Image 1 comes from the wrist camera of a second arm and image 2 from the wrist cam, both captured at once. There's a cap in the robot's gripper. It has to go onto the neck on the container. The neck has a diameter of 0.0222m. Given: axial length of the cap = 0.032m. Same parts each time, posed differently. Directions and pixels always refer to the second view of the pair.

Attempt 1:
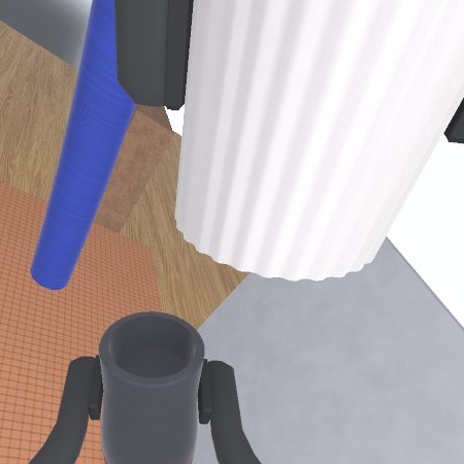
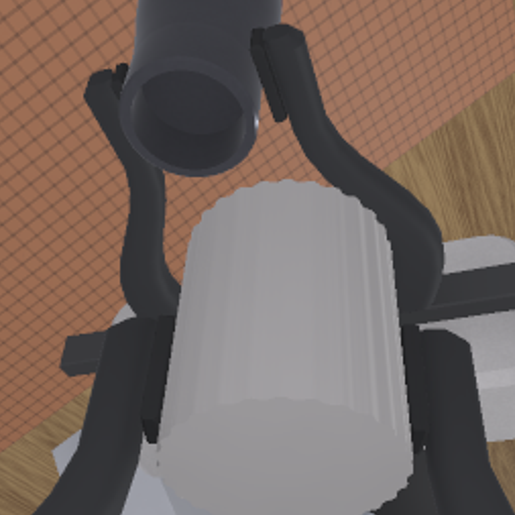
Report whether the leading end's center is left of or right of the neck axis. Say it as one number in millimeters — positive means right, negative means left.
17
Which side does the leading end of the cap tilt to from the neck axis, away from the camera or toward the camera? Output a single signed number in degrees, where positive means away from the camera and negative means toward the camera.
0.7
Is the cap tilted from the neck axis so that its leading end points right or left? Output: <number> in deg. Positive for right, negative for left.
-0.6
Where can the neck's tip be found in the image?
(188, 123)
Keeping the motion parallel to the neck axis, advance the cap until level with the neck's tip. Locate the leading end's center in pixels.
(294, 129)

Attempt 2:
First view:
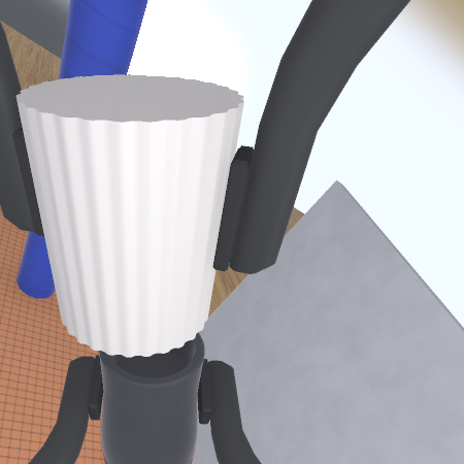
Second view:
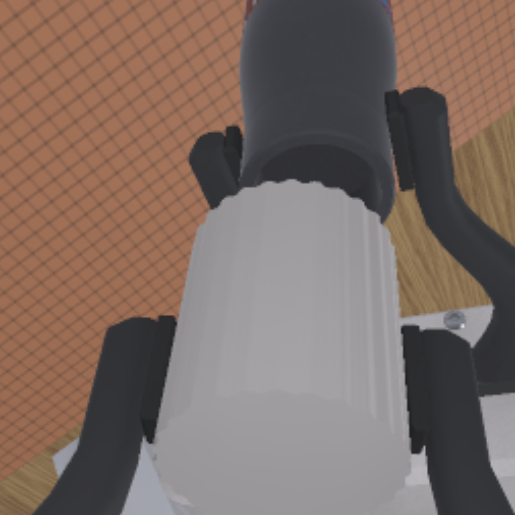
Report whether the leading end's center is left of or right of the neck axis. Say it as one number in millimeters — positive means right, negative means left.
-3
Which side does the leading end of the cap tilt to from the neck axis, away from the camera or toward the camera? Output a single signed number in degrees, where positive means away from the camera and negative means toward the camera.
2.2
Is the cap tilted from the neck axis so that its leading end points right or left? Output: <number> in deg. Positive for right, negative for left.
0.9
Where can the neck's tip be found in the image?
(316, 198)
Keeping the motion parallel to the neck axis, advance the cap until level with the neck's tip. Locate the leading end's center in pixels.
(295, 208)

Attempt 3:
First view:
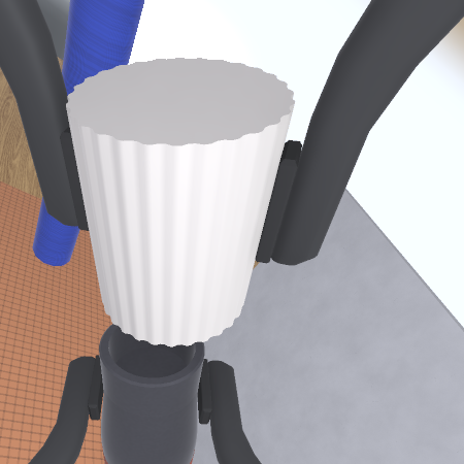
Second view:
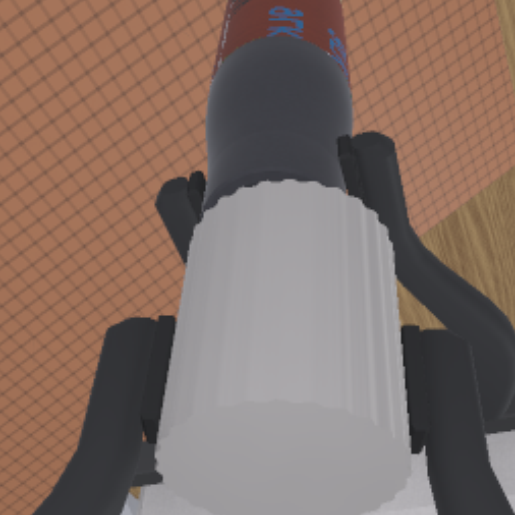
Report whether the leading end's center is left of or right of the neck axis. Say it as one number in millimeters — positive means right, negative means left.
2
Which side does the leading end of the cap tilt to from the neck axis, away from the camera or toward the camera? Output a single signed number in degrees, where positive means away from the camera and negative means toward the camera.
-6.5
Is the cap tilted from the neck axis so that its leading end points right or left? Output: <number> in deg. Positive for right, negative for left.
0.7
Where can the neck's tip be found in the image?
(274, 234)
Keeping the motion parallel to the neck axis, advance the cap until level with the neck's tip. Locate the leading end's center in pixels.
(291, 211)

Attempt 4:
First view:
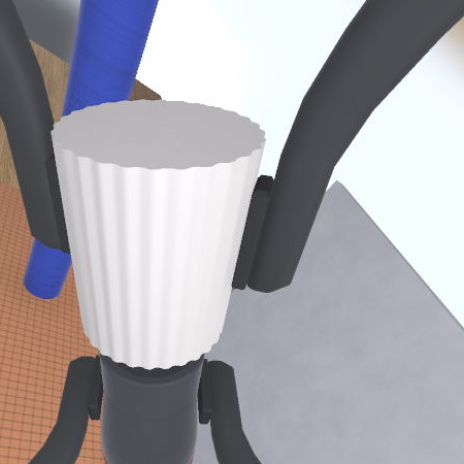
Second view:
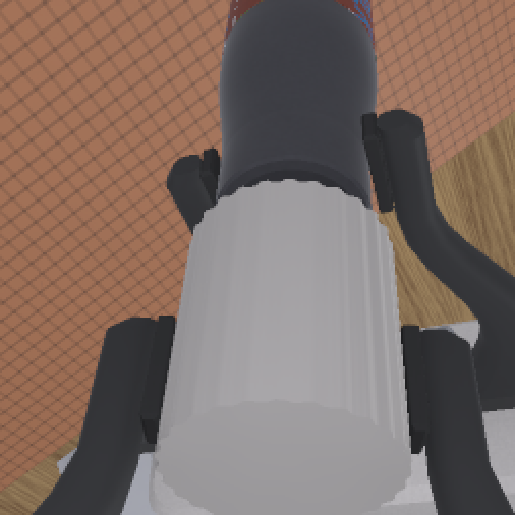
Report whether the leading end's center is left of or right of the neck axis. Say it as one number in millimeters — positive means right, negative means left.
0
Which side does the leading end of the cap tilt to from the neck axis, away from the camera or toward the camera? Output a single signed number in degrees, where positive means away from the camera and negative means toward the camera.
-0.2
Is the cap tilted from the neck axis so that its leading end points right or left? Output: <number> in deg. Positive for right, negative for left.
0.0
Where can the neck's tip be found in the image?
(293, 222)
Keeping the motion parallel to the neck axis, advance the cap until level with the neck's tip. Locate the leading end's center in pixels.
(292, 222)

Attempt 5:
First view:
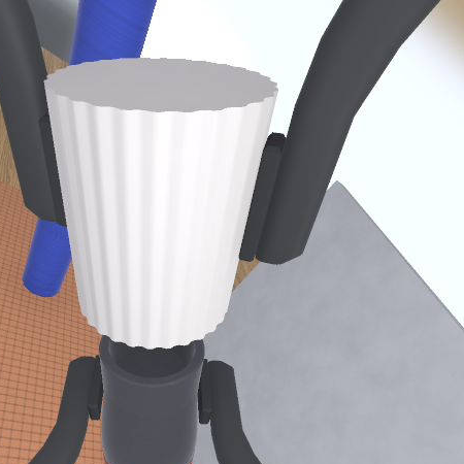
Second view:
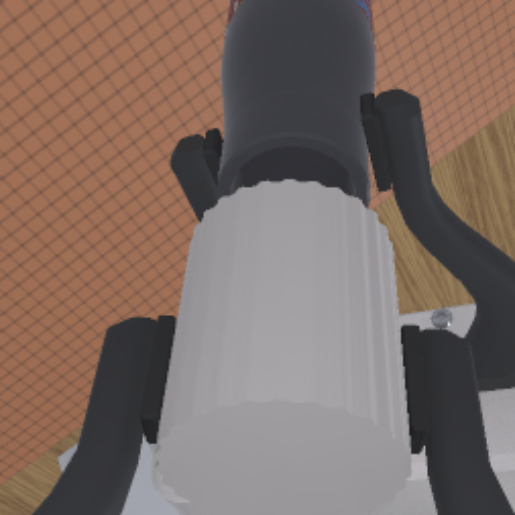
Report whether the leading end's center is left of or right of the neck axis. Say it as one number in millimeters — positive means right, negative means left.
0
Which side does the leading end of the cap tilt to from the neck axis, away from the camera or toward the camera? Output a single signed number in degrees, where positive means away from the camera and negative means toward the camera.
0.0
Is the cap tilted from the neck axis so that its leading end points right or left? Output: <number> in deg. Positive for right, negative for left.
0.0
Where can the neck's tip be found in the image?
(293, 199)
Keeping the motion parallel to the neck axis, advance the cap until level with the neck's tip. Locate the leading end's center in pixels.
(293, 199)
